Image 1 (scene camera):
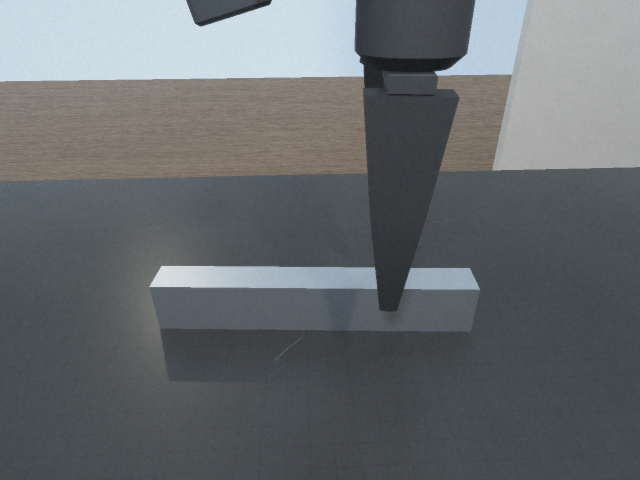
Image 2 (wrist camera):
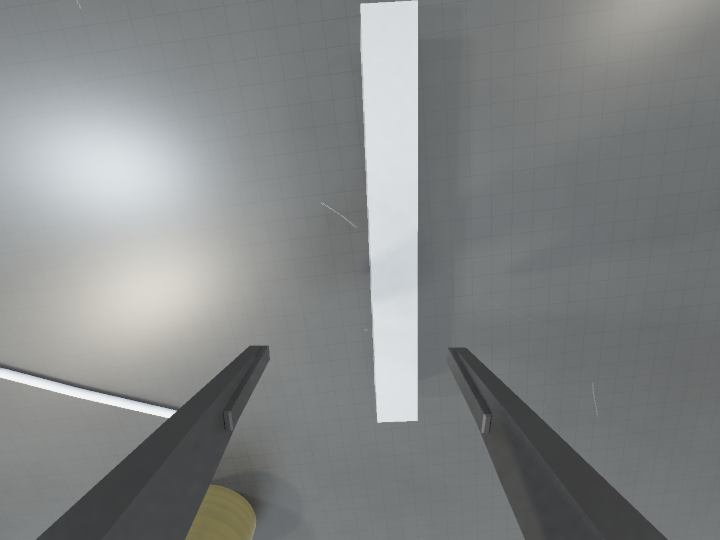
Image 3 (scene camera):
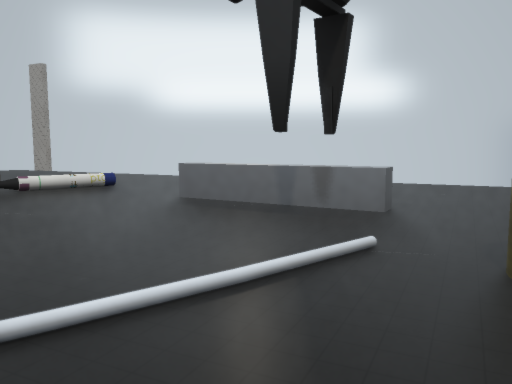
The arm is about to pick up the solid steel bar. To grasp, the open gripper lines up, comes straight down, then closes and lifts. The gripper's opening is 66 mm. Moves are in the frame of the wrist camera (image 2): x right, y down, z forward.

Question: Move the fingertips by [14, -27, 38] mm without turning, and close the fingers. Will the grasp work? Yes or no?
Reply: Yes

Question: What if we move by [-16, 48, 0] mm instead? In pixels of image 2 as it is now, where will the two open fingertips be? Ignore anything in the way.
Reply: [227, 479] and [404, 481]
